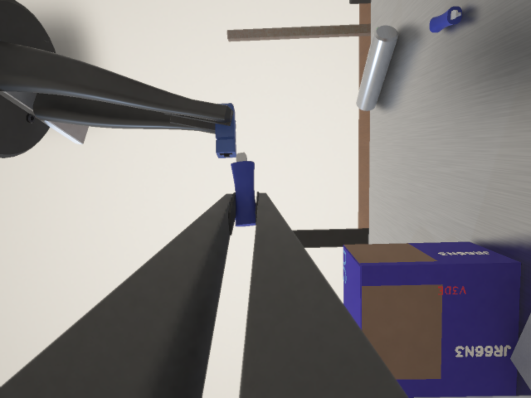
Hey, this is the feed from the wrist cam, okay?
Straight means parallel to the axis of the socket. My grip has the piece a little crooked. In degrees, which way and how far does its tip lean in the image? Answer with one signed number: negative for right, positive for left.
2°
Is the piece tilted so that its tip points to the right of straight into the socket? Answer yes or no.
no
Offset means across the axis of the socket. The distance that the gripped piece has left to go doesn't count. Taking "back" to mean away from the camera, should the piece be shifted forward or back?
back
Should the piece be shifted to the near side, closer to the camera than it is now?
No
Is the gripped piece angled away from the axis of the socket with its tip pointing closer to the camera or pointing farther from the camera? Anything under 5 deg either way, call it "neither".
neither
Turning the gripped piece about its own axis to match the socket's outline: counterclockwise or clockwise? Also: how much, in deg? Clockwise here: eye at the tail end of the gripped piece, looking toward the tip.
Hard to tell from this view: probably between 45 deg clockwise and 0 deg. I'd look again from closer, or from another side.
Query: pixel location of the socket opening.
[226, 155]
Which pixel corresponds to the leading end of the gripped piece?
[241, 153]
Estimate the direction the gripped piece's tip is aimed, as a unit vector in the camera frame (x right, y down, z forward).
[-0.09, -0.98, 0.18]
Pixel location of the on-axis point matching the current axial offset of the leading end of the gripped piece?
[226, 157]
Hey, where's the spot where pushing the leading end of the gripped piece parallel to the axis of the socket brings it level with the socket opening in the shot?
[241, 151]
